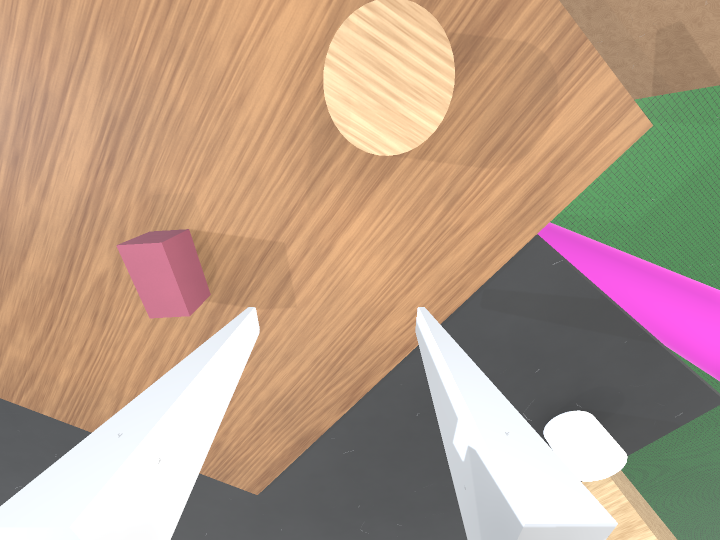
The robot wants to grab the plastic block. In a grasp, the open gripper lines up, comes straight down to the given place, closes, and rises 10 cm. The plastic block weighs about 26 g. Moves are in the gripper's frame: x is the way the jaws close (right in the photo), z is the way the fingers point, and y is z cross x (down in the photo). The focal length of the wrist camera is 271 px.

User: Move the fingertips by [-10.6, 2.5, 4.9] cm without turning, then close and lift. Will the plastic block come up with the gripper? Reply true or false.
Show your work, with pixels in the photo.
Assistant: Open fingertips: [130, 307] and [243, 307]
Their height above the table: 0.5 cm
Way in: clear.
The fingers overlap it by 2.0 cm from their tips.
Width at the pads: 2.4 cm
Once gripped, the pads press on it head-on.
Weight: about 26 g
Center of mass: [169, 273], 2.3 cm horizontally from the middle of where it's gripped
The pads can hold that.
Answer: true

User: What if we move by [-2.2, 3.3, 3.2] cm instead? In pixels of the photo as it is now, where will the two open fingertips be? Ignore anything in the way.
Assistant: [247, 333] and [367, 333]

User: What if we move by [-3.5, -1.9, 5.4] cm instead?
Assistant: [227, 244] and [347, 244]

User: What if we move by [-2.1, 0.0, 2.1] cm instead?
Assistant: [231, 297] and [370, 297]
